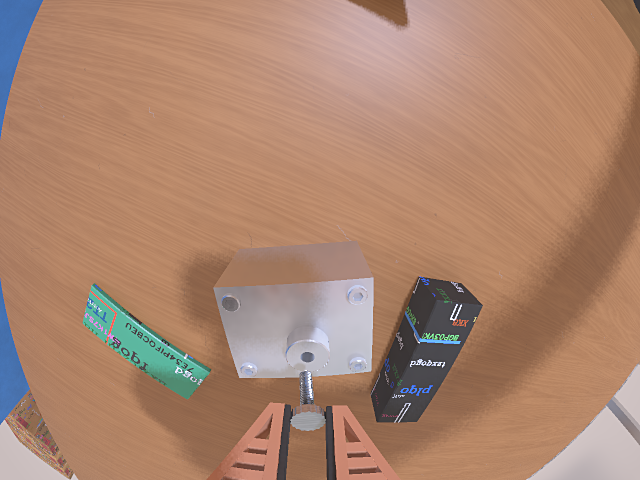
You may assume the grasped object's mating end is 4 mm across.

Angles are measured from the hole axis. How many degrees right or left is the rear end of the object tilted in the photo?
2.7° right.
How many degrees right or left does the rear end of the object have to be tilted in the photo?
2.7° left.
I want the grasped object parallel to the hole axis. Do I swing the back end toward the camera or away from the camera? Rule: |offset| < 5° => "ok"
ok
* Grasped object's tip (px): x=305, y=374
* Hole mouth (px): x=307, y=357
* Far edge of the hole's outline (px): x=307, y=362
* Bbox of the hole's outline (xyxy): [300, 352, 314, 362]
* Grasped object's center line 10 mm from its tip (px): x=306, y=398
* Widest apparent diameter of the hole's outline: 14 px
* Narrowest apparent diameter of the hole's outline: 10 px
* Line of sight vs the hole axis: 41.9°
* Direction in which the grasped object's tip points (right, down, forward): [-0.08, -0.31, 0.95]
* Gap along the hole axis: 8.5 mm
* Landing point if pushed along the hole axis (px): x=306, y=356
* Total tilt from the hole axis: 2.8°
